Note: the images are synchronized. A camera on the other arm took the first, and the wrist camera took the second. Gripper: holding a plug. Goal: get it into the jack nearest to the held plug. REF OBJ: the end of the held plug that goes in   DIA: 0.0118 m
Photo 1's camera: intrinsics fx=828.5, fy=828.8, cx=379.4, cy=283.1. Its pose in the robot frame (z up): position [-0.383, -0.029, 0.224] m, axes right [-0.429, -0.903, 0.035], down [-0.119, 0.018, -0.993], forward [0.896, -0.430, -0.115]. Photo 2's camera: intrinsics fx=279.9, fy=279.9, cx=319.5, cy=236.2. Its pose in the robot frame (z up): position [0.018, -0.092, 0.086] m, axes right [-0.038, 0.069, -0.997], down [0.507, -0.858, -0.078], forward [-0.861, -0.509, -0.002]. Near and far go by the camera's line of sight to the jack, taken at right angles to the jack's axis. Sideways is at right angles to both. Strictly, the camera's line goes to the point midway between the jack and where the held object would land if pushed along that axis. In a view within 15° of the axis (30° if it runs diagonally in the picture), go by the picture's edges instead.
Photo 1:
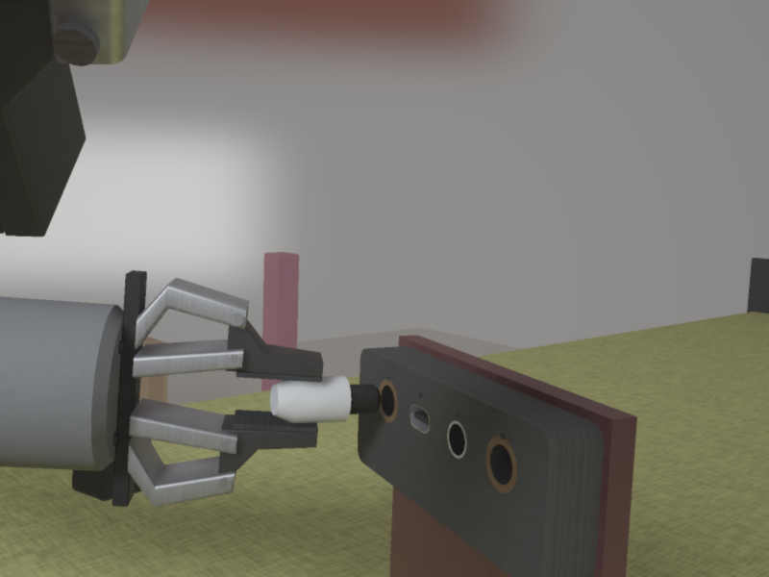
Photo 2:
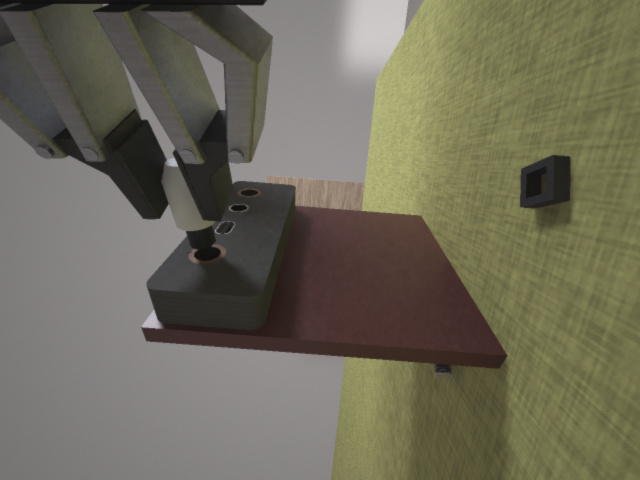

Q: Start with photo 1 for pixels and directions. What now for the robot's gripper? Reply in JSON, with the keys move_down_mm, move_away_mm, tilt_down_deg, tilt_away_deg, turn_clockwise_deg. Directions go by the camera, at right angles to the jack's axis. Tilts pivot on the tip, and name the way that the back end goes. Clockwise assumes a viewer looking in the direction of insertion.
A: {"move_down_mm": 1.1, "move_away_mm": 0.2, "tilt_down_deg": 4, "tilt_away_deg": -3, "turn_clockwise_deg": 0}
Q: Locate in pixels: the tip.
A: (376, 398)
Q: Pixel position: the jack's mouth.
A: (387, 400)
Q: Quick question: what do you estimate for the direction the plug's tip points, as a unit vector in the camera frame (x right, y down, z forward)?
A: [0.93, 0.05, 0.37]
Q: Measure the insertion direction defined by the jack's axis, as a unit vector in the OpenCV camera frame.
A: [0.90, -0.02, 0.43]
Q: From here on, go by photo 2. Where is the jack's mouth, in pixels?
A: (207, 253)
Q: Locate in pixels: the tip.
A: (203, 245)
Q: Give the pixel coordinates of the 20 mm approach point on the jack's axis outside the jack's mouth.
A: (201, 217)
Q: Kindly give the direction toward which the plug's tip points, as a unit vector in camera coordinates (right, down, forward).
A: [-0.01, 0.83, 0.56]
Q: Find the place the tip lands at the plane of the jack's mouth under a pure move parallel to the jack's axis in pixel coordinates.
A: (205, 253)
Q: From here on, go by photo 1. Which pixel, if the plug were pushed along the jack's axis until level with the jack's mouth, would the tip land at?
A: (387, 398)
